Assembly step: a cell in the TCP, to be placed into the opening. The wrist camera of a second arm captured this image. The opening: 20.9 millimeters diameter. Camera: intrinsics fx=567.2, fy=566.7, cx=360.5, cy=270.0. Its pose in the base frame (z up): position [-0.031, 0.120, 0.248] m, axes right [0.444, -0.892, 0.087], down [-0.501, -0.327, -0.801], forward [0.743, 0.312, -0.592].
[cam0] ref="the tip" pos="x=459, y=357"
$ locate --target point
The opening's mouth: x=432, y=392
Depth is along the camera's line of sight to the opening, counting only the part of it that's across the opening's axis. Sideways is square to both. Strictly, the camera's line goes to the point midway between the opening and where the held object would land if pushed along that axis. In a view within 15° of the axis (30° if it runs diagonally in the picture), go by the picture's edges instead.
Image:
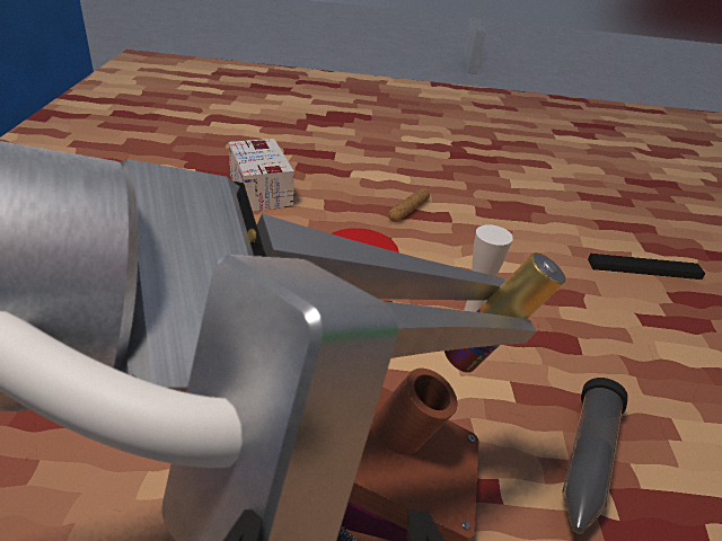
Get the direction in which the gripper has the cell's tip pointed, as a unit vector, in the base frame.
[-0.14, 0.39, -0.91]

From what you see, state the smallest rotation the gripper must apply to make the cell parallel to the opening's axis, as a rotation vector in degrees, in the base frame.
[-3, -2, -1]

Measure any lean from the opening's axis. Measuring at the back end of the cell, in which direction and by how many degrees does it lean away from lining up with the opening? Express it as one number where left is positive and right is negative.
-2°

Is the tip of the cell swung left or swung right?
It's swung left.

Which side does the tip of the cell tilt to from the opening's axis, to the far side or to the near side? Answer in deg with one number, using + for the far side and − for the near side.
-3

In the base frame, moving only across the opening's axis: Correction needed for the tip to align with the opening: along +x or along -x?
-x

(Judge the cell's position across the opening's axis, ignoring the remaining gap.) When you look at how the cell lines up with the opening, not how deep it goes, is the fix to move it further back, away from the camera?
No
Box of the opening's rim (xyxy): [414, 374, 450, 410]
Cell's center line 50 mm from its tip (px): x=526, y=290
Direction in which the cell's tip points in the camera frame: [-0.49, 0.67, 0.56]
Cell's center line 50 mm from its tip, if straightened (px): x=521, y=289
